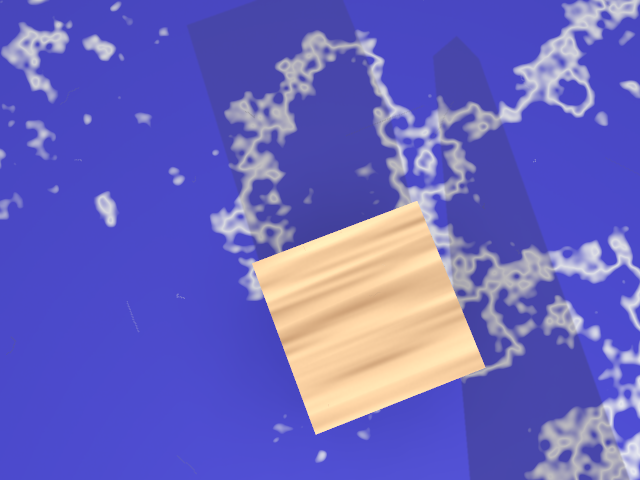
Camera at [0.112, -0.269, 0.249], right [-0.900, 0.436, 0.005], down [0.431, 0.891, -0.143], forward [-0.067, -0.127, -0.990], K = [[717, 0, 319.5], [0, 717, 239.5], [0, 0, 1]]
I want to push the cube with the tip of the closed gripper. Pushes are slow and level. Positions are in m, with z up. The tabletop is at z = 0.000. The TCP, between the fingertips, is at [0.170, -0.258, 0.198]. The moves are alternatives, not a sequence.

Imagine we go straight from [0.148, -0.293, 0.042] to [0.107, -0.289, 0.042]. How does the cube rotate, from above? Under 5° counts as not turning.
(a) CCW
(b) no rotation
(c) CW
c

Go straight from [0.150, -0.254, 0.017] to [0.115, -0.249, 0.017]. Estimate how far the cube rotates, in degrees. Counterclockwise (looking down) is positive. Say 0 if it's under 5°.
36
